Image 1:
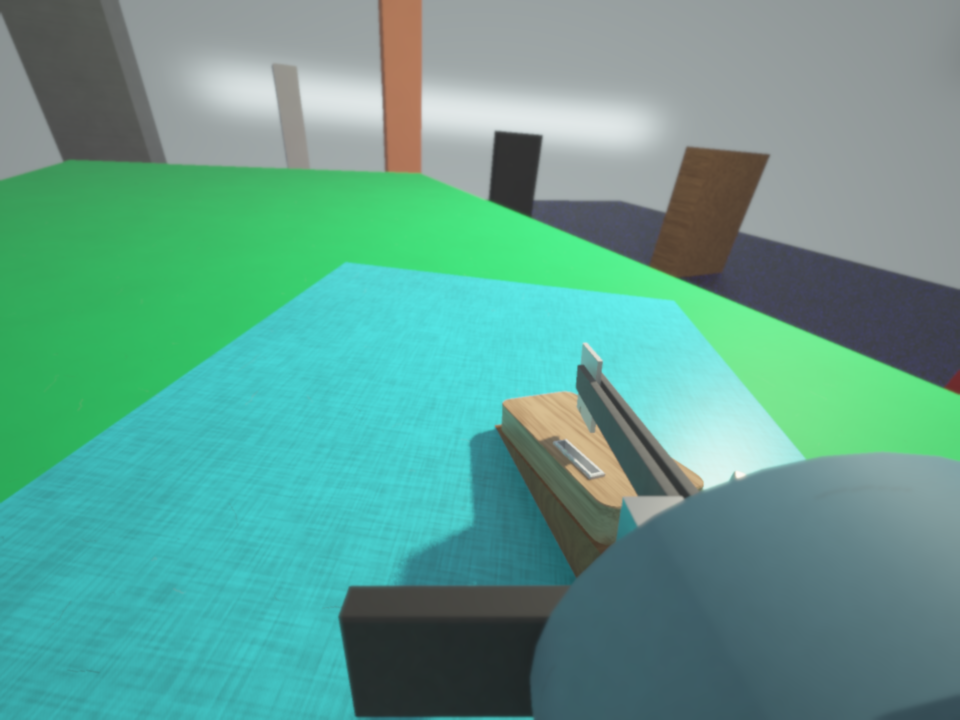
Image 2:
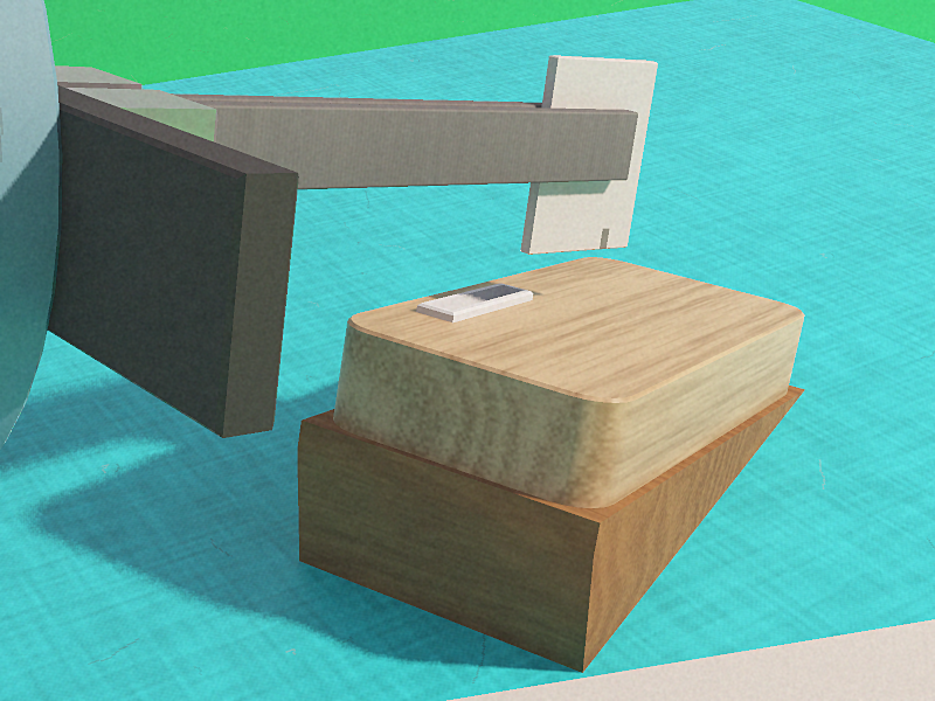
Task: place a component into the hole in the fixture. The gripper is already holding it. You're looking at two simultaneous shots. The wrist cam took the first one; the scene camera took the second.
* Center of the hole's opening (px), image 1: (577, 455)
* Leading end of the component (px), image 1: (585, 419)
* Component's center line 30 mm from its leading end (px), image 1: (591, 355)
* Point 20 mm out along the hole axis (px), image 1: (581, 412)
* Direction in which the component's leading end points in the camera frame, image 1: [0.00, 0.94, 0.33]
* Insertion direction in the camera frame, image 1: [0.00, 0.95, 0.30]
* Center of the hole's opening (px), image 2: (478, 296)
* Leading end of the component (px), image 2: (575, 249)
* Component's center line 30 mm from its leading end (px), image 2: (603, 71)
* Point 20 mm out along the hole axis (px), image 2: (498, 178)
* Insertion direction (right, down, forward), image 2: [-0.16, 0.95, 0.26]
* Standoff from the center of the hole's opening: 9.5 mm
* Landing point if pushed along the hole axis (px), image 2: (565, 303)
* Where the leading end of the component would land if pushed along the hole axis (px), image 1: (583, 438)
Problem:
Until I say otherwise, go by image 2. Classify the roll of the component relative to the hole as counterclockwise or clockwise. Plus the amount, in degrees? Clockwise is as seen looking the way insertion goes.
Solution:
Clockwise, 19°
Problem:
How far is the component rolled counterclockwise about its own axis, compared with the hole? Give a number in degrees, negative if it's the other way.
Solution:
-19
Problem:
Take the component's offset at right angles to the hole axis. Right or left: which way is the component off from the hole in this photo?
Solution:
It's off to the right.
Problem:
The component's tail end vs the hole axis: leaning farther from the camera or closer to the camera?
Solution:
Closer
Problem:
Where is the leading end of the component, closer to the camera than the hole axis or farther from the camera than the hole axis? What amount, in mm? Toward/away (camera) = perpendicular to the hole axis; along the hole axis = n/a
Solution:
Farther, 6.4 mm
